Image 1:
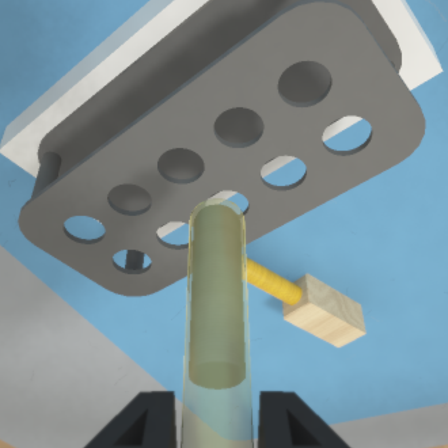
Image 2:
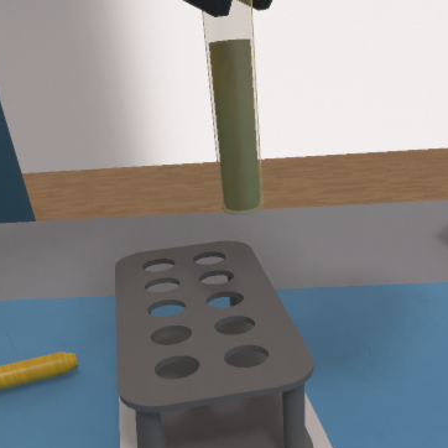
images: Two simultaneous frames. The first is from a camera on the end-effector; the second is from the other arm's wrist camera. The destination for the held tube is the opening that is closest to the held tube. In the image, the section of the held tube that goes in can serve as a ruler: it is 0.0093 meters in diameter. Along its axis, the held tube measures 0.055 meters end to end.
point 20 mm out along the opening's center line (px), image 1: (241, 198)
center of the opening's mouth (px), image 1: (238, 128)
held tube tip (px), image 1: (217, 215)
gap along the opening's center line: 26.4 mm
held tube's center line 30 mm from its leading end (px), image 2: (229, 44)
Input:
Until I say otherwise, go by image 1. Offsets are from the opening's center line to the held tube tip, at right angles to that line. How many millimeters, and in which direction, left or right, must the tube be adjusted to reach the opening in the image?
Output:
4.3 mm, right
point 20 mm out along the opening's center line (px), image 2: (226, 243)
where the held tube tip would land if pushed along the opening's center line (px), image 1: (217, 119)
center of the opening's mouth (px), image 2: (234, 325)
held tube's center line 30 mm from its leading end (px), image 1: (217, 373)
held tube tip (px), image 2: (242, 209)
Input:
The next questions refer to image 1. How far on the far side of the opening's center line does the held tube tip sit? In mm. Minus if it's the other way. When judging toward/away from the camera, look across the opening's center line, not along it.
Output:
-2.3
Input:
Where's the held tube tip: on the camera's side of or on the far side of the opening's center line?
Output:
camera's side
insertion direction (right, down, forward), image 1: [0.00, -0.78, 0.62]
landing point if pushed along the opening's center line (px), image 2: (251, 319)
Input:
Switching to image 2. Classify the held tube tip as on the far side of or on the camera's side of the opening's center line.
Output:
far side
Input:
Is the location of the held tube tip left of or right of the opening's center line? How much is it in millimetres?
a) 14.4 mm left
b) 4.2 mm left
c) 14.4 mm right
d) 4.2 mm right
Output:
d
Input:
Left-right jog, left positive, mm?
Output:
4.2 mm
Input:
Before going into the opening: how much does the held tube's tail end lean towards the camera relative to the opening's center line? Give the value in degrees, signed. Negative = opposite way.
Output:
0
